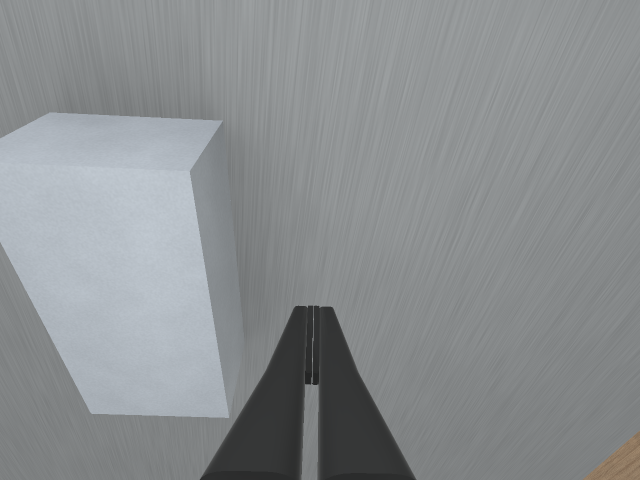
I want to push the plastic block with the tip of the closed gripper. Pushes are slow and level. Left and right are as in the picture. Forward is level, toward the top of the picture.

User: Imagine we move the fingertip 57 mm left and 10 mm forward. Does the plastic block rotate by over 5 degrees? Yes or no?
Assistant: No

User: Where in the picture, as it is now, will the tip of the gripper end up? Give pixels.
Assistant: [153, 290]

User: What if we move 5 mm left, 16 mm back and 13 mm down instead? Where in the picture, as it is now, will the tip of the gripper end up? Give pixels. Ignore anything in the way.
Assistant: [302, 315]

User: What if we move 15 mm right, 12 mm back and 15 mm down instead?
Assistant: [350, 305]

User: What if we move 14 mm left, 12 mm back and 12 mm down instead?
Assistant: [280, 311]

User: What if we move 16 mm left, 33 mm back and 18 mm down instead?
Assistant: [280, 335]
